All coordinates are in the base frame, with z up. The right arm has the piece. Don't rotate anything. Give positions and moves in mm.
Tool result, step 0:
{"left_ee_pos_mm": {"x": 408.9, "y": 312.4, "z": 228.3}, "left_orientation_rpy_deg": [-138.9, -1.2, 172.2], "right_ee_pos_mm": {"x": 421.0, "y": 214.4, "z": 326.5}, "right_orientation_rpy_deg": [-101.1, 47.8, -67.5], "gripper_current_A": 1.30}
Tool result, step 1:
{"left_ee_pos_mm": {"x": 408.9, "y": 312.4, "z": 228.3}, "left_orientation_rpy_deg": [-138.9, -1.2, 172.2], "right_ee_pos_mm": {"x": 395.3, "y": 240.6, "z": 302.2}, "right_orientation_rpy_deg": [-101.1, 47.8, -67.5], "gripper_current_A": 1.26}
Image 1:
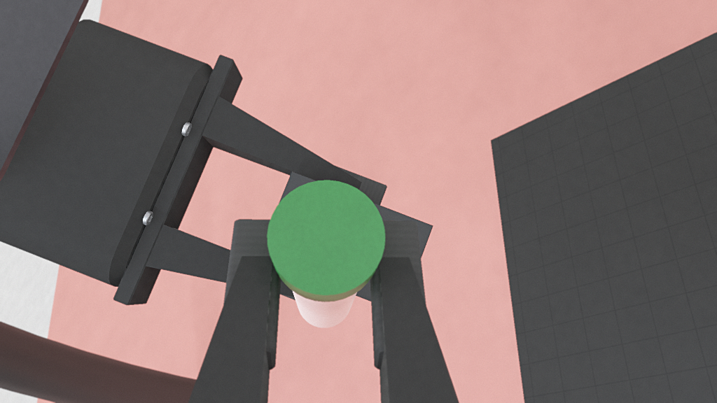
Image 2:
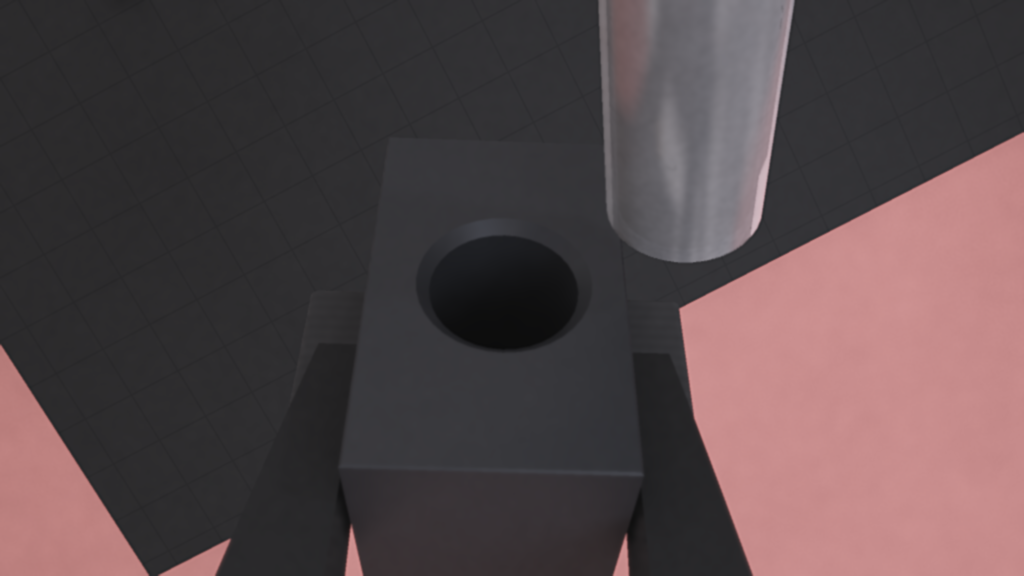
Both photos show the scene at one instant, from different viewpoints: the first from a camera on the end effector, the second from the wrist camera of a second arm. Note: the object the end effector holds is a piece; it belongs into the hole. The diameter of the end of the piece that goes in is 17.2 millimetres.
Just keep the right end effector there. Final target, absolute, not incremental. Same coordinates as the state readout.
{"x": 395.3, "y": 240.6, "z": 302.2}

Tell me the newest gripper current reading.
1.26 A
